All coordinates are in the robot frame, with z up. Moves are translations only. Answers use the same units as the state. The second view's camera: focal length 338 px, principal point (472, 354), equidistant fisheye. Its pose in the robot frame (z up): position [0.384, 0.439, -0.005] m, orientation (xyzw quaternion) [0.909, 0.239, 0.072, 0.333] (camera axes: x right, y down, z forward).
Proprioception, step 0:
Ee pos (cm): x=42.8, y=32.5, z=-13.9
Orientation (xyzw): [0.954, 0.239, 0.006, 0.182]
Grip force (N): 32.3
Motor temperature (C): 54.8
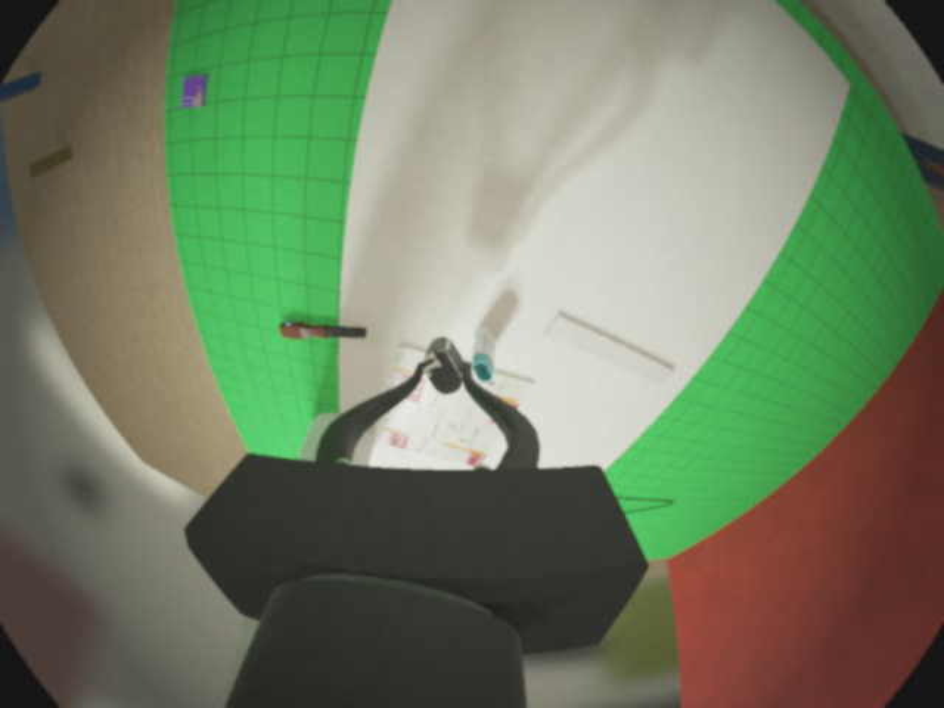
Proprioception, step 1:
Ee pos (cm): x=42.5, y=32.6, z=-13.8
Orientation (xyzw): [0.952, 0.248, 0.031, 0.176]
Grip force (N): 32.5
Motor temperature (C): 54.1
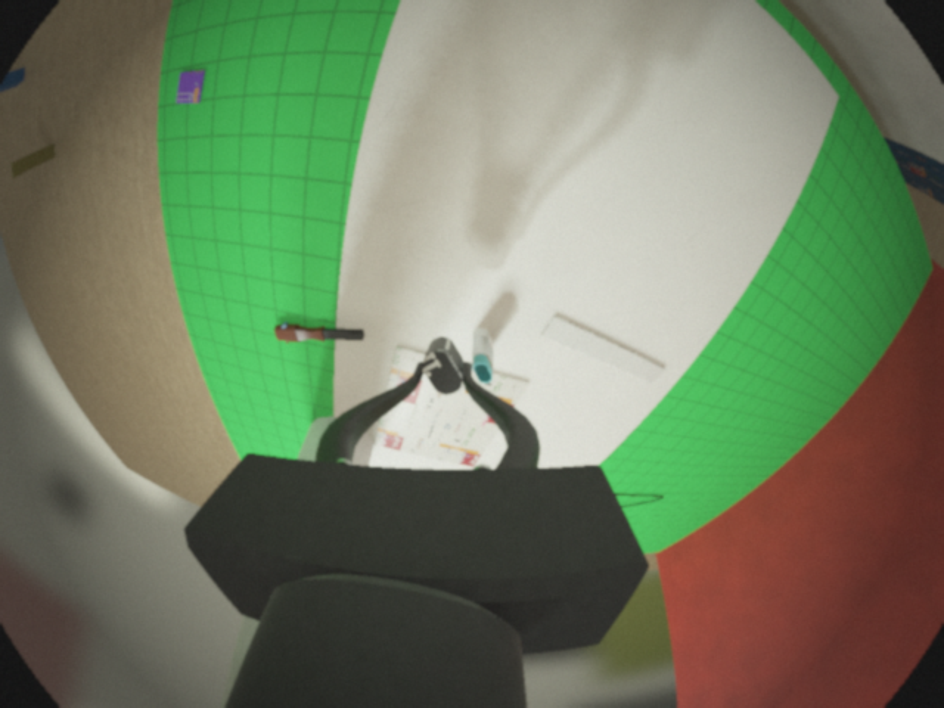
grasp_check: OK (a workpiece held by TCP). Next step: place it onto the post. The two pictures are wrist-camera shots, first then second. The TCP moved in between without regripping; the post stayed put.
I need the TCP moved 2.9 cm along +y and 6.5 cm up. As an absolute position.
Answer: x=42.5, y=35.5, z=-7.3
